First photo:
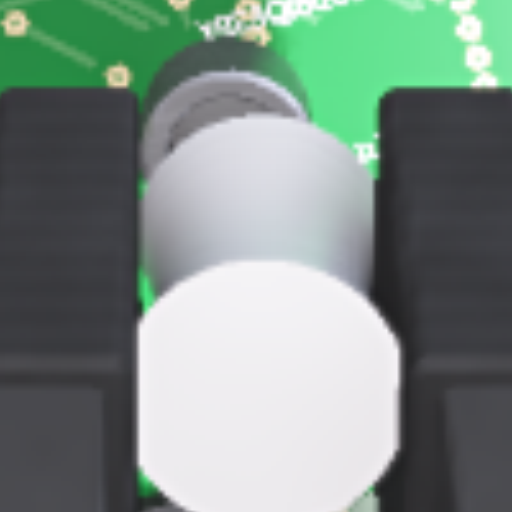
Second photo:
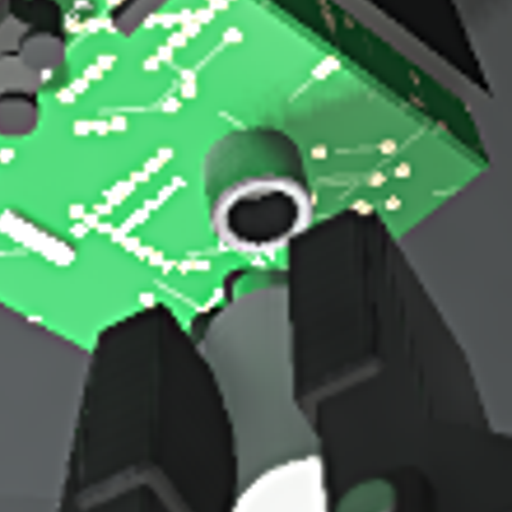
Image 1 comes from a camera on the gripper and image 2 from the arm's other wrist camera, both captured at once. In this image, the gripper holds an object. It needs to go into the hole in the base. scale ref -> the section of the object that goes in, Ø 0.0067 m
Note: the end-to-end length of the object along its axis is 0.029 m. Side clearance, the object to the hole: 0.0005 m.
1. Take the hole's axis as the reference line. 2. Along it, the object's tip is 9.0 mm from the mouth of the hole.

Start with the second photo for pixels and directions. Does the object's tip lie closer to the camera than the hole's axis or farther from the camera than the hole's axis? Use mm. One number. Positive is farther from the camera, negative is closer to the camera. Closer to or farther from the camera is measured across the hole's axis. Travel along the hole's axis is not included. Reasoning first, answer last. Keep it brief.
The second photo: tip at (264, 290), hole at (262, 217)
The first photo: tip at (262, 190), hole at (228, 157)
Let g be the gap along the axis, d the offset away from the second photo's camera, and s the offset to the right in the second photo
s ≈ -1.4 mm
In the second photo it looks 7.2 mm out along the axis: 0.68 g + 0.73 d = 7.2
In the first photo it looks 2.0 mm out along the axis: 0.3 g - 0.87 d - 0.38 s = 2.0
Solving: g = 9.0 mm, d = 1.4 mm
Answer: 1.4
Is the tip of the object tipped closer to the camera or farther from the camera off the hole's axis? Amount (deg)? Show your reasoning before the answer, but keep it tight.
If it were straight, the object would be seen about 46° from end-on
It's seen about 43° from end-on
Its rear end leans 46 - 43 = 3° closer to the camera, so its tip points farther from the camera
Answer: 3° farther
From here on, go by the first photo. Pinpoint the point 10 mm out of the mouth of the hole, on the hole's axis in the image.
(232, 209)
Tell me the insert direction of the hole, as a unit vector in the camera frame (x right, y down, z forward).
[0.00, -0.18, 0.98]
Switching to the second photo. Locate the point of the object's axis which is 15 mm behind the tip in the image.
(287, 396)
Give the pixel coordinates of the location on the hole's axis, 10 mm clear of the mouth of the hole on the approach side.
(276, 284)
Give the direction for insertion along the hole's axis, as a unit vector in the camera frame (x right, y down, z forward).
[-0.13, -0.61, 0.78]
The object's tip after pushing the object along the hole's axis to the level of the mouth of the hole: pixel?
(251, 229)
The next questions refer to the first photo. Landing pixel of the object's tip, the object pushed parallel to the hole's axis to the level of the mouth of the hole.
(257, 144)
